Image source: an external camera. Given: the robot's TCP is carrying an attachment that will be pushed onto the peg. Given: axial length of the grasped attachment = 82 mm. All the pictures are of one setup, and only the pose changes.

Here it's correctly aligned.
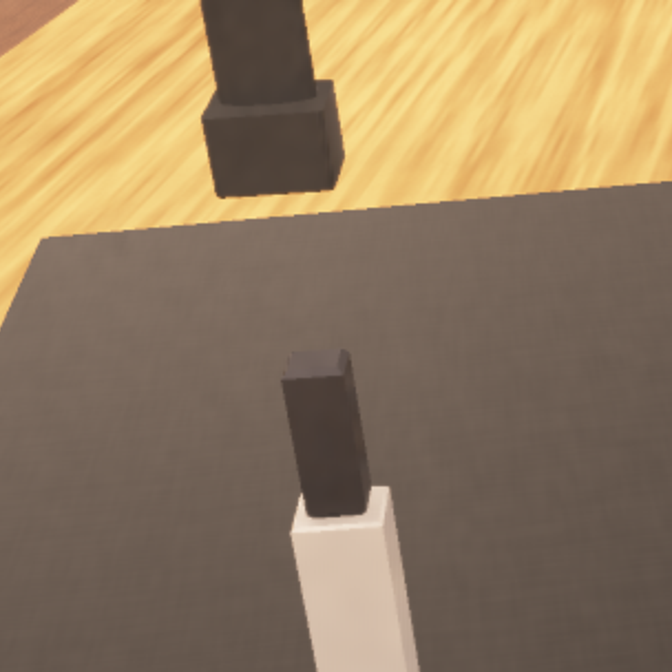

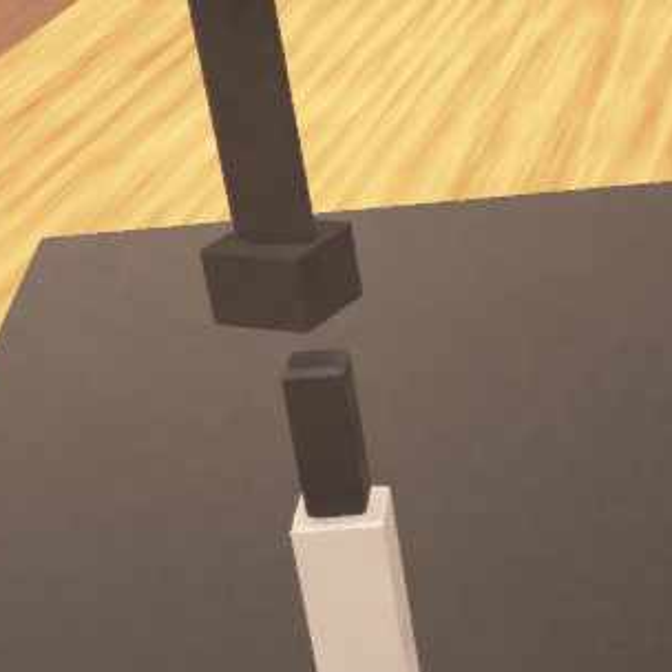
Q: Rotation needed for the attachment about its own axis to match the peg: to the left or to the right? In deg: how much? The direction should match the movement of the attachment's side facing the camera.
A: Right, 25.4 degrees
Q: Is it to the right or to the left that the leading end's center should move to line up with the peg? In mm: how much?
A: Right, 2.5 mm
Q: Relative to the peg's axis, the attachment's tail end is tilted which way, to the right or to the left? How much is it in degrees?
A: Left, 0.5 degrees
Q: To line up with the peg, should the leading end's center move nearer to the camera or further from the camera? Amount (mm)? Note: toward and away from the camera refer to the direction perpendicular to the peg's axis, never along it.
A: Nearer, 5.2 mm
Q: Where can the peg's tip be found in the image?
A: (314, 359)

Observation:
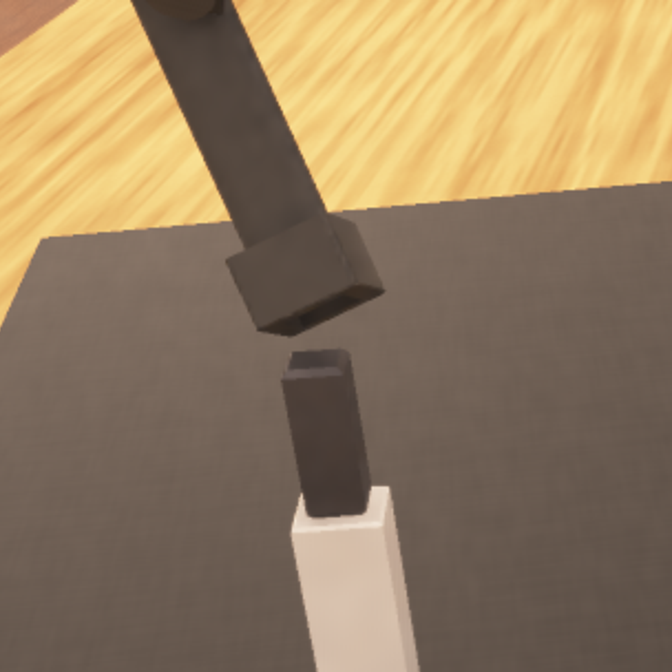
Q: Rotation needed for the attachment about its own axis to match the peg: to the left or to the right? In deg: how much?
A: Right, 3.4 degrees
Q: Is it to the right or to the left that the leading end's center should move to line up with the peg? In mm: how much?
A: Left, 2.7 mm
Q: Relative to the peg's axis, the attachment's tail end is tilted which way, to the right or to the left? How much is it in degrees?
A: Left, 14.9 degrees
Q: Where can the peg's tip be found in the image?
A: (314, 359)

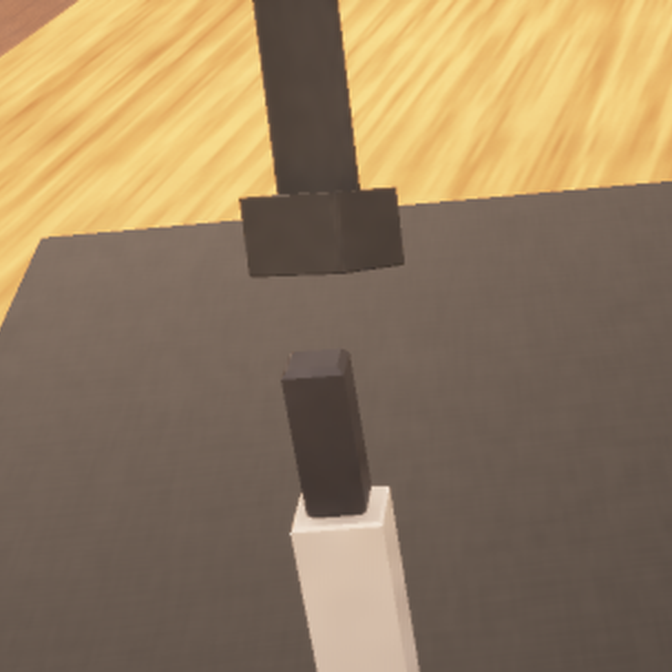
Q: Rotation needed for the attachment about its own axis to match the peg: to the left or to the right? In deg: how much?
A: Right, 27.0 degrees
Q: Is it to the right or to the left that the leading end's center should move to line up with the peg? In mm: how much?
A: Left, 4.4 mm
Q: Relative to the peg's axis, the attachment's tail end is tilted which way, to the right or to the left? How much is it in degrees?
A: Right, 2.8 degrees
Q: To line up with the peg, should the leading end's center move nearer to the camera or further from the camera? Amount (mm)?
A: Further, 3.1 mm
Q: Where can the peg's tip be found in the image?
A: (314, 359)
